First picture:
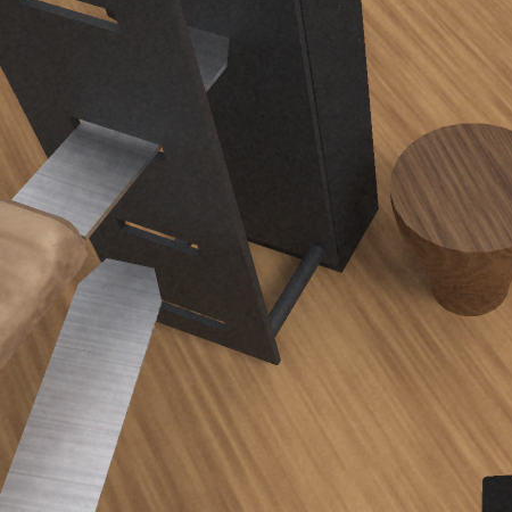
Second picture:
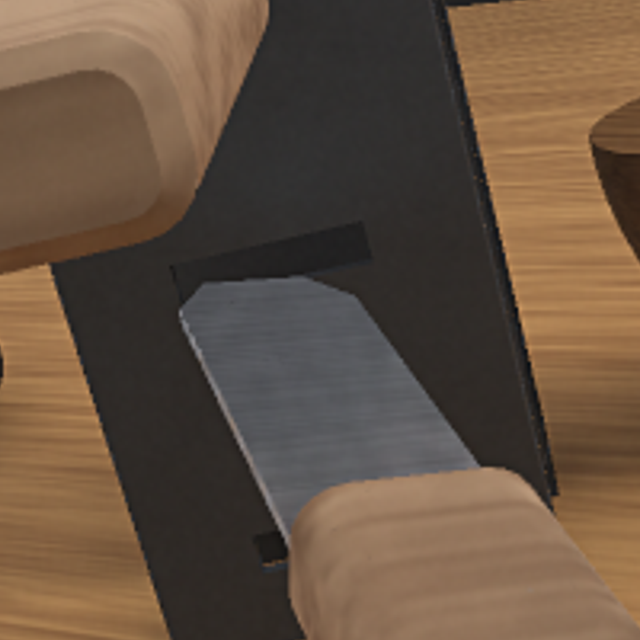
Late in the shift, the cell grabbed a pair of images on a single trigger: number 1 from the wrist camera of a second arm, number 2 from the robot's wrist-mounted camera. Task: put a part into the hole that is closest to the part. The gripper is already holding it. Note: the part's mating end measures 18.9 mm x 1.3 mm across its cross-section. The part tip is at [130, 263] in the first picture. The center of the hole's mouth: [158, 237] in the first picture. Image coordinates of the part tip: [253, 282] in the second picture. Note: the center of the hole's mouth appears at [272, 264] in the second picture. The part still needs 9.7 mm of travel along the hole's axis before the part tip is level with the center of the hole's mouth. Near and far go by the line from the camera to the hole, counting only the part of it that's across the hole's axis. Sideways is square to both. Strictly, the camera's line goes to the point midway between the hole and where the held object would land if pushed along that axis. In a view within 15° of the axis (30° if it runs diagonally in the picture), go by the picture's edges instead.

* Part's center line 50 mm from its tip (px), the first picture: [59, 470]
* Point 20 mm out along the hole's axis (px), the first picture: [111, 301]
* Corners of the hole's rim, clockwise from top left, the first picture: [115, 217], [197, 245], [201, 258], [121, 230]
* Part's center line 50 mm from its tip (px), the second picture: [370, 476]
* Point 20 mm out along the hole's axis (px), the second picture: [259, 318]
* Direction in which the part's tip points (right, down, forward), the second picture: [-0.34, -0.37, 0.87]
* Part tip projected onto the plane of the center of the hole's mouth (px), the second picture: [260, 258]
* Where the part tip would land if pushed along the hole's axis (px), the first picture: [153, 233]

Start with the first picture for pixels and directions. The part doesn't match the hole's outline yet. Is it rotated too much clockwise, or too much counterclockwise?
It's rotated too much clockwise.

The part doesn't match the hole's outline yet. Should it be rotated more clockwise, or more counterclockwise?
It should be rotated more counterclockwise.

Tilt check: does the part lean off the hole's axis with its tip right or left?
Left

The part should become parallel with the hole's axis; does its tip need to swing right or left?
Right

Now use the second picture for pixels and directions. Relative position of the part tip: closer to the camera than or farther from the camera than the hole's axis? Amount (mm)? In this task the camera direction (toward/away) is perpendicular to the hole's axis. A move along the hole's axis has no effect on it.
0 mm
